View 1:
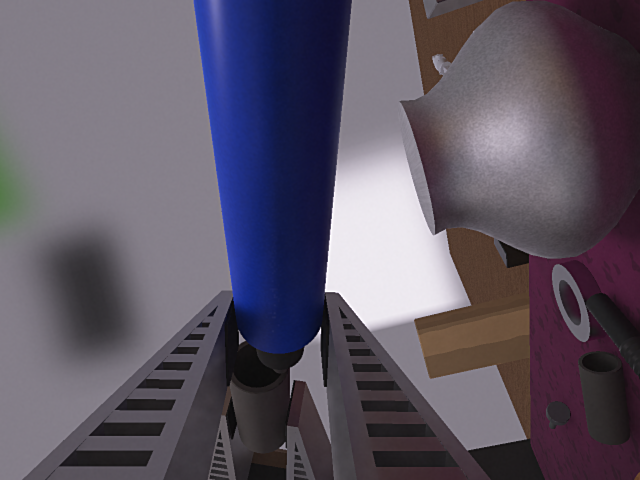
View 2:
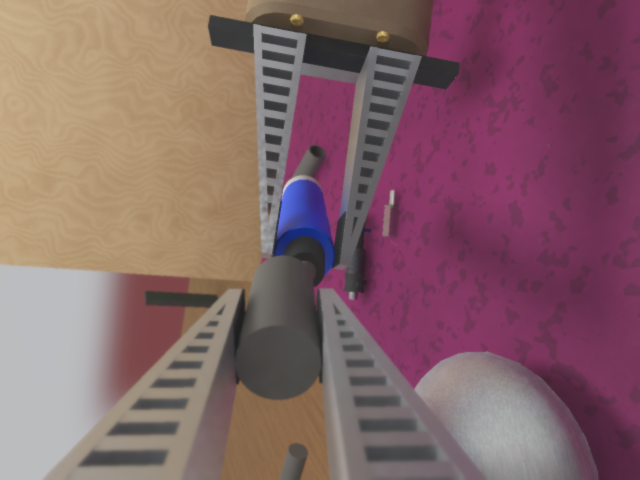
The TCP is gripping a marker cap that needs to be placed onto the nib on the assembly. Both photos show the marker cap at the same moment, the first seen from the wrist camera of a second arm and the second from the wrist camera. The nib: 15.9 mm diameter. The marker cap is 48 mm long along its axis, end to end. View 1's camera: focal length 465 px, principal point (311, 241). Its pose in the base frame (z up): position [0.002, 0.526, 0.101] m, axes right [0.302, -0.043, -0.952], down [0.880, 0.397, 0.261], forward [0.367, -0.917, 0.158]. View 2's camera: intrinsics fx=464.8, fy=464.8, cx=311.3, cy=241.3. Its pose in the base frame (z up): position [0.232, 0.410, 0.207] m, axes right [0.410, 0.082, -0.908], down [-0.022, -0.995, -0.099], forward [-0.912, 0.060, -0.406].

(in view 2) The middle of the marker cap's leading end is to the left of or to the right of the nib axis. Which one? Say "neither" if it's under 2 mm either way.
Left
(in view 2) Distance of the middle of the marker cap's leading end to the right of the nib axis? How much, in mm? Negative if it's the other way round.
-7.4
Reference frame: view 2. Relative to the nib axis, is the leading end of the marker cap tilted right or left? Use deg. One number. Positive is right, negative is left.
-1
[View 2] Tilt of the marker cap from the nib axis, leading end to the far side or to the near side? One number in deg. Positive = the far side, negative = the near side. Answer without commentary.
1
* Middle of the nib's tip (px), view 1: (280, 366)
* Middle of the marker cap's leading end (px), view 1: (258, 363)
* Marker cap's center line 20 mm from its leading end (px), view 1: (261, 393)
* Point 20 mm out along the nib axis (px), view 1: (281, 395)
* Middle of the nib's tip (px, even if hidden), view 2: (305, 283)
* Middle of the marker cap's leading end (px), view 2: (283, 283)
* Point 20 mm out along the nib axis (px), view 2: (305, 311)
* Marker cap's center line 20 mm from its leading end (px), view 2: (281, 310)
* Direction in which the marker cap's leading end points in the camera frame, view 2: [-0.03, -0.31, 0.95]
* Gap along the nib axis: 0.3 mm
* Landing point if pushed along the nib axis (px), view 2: (283, 283)
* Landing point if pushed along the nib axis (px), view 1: (258, 363)
